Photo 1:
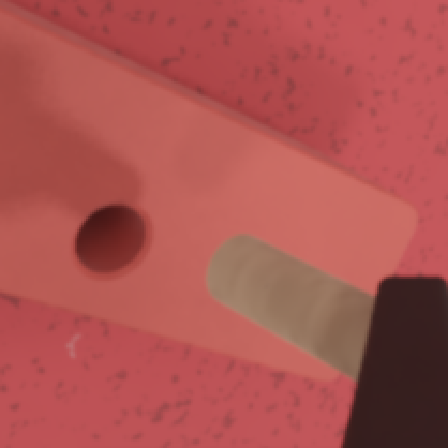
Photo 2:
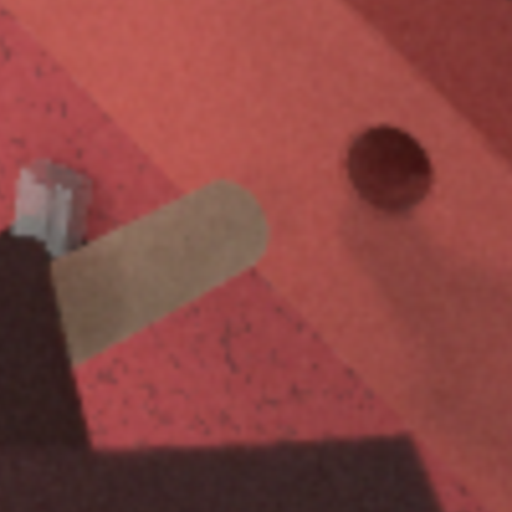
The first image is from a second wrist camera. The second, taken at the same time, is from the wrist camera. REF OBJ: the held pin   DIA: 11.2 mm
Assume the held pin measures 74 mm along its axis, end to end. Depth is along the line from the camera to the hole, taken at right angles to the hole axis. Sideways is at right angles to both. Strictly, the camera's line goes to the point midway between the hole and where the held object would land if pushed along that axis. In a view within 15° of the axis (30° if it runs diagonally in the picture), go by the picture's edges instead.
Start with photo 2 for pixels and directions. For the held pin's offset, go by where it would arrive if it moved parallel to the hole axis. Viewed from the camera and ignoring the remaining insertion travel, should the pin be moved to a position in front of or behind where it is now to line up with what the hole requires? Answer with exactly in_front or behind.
in_front
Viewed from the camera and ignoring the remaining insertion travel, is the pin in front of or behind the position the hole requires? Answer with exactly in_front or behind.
behind
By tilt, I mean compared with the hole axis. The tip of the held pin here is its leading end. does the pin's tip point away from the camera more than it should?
no
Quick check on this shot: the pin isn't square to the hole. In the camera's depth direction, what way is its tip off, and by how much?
Toward the camera, 6°
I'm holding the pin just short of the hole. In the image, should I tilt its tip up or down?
Up
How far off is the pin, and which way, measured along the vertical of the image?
8.7 mm toward the top
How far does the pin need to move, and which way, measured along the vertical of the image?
8.7 mm toward the bottom
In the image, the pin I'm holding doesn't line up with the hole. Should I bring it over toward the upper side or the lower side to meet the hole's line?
lower
